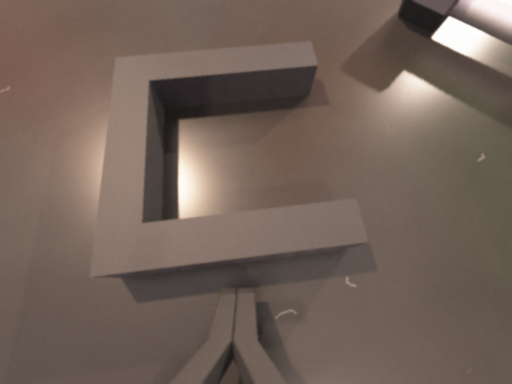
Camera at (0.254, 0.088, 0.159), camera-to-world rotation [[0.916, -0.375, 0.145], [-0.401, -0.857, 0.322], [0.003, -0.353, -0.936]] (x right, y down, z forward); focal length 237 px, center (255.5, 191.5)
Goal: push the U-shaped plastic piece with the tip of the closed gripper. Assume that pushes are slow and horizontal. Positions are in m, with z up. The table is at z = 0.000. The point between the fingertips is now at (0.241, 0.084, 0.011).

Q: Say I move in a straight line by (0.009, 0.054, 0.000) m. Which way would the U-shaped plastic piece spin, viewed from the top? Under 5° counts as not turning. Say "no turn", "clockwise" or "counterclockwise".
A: no turn

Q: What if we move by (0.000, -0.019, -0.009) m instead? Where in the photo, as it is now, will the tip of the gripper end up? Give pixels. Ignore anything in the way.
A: (251, 330)

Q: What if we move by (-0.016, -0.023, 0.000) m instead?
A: (225, 355)

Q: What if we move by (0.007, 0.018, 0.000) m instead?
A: (236, 262)
